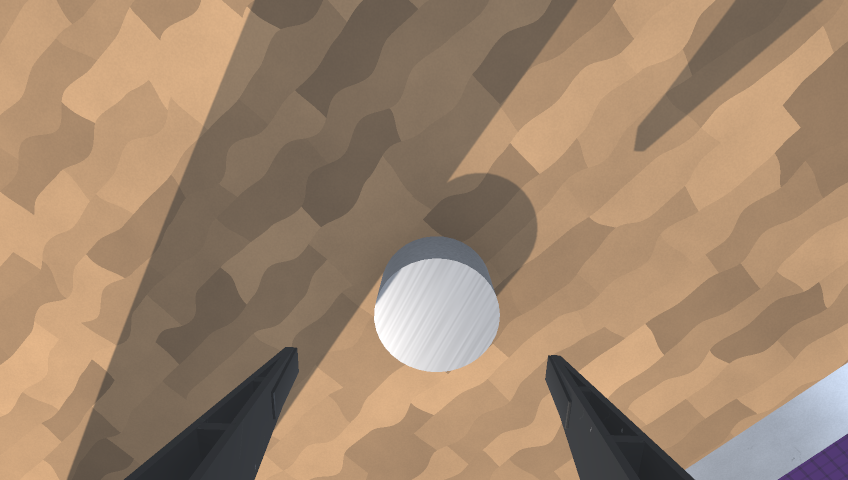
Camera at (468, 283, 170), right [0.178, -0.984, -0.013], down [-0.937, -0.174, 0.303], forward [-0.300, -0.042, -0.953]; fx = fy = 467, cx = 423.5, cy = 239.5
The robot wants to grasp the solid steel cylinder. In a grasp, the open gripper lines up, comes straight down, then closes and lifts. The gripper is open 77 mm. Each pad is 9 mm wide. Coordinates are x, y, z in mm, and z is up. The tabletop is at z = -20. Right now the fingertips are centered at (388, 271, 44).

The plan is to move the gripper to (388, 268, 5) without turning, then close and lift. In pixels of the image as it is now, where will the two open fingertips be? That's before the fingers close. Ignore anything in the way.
(334, 308) and (531, 314)

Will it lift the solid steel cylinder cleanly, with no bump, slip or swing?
Yes

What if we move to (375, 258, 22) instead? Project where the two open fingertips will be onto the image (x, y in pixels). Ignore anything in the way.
(345, 366) and (556, 372)
